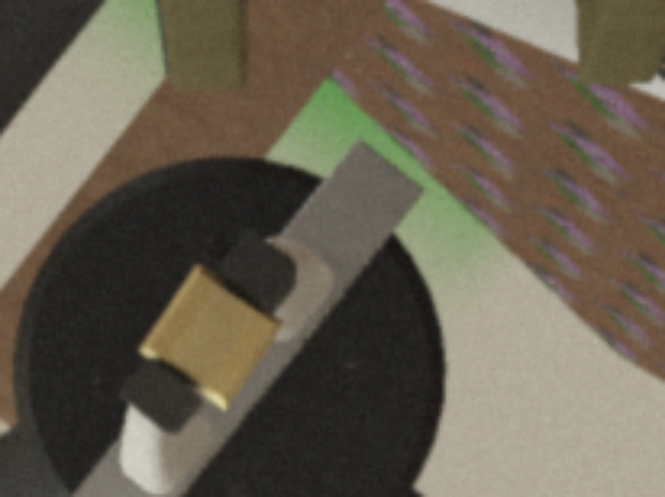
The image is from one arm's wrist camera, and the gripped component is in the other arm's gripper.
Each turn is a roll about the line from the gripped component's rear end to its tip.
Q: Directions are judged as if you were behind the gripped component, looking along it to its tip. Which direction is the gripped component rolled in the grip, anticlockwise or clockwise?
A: clockwise

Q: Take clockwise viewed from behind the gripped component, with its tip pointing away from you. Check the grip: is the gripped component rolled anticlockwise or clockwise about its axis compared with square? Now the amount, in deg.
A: 4 degrees clockwise
